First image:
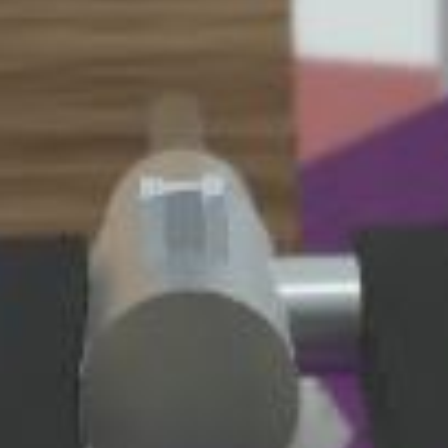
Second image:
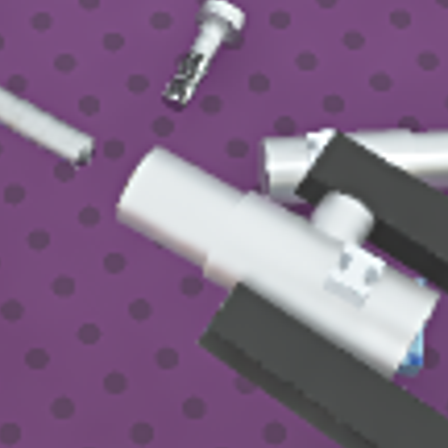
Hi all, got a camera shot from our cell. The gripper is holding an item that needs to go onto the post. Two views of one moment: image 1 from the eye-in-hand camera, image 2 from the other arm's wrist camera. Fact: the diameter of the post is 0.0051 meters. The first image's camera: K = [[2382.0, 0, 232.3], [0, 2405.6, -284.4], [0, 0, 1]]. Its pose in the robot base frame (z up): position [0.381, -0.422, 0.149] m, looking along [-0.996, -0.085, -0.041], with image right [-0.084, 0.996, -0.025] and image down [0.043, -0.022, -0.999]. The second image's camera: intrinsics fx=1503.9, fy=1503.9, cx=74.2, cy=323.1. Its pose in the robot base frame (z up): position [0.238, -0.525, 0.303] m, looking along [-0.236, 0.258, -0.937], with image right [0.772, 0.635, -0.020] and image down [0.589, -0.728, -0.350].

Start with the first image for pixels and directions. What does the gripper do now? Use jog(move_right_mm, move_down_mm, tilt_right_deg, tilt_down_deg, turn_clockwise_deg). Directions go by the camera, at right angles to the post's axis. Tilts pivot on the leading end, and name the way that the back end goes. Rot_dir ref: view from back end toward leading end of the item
jog(0.1, 0.1, 0, 0, 0)
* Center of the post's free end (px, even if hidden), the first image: [181, 200]
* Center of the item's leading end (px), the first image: [181, 222]
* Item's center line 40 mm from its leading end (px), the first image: [188, 367]
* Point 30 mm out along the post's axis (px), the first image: [187, 294]
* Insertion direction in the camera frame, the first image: [-0.04, -0.04, 1.00]
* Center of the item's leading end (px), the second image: [137, 183]
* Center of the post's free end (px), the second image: [91, 156]
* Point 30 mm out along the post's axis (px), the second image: [262, 252]
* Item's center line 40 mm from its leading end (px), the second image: [372, 314]
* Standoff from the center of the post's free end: 8 mm
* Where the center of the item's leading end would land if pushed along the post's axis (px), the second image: [90, 156]
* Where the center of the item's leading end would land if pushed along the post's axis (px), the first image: [179, 198]
